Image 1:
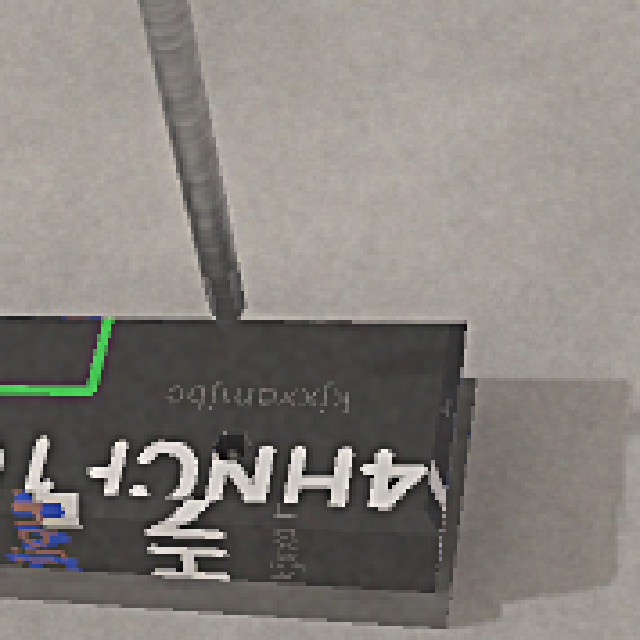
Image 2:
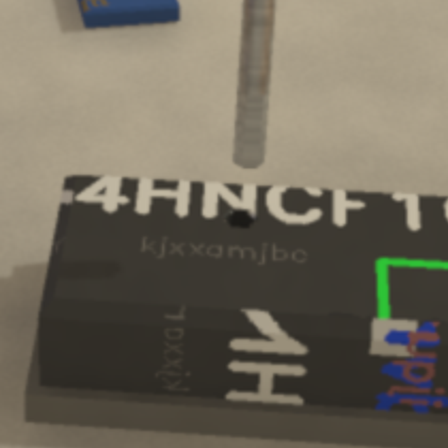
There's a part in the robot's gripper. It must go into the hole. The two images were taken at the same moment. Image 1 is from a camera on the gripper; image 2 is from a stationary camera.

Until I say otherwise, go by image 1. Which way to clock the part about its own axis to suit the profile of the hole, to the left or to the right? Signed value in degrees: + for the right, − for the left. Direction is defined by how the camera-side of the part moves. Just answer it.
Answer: -9
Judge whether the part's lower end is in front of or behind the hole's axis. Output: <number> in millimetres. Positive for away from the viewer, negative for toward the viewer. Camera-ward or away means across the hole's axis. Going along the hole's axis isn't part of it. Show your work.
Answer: Image 1: bottom at (228, 310), hole at (232, 446)
Image 2: bottom at (248, 163), hole at (240, 218)
Let g be the gap along the axis, d the offset away from image 1's camera, and s the offset to the right in image 1
s ≈ 1.2 mm
In image 1 it looks 14.9 mm out along the axis: 0.63 g + 0.78 d = 14.9
In image 2 it looks 7.0 mm out along the axis: 0.8 g - 0.59 d - 0.15 s = 7.0
Solving: g = 14.5 mm, d = 7.4 mm
Final answer: +7.4
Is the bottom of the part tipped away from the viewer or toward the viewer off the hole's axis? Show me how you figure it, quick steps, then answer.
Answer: If it were straight, the part would be seen about 44° from end-on
It's seen about 31° from end-on
Its top leans 44 - 31 = 13° toward the viewer, so its bottom points away from the viewer
Final answer: away
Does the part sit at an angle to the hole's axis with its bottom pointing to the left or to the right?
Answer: right
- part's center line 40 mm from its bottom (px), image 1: (177, 69)
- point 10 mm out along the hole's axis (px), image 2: (244, 158)
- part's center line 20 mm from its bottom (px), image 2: (258, 13)
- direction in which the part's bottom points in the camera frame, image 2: [-0.03, 0.91, 0.42]
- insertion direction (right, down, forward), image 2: [0.00, 0.79, 0.61]
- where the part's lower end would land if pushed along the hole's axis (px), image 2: (242, 252)
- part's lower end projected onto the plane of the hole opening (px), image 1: (237, 396)
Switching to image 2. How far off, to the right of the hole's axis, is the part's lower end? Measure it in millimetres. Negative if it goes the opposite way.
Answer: +0.6
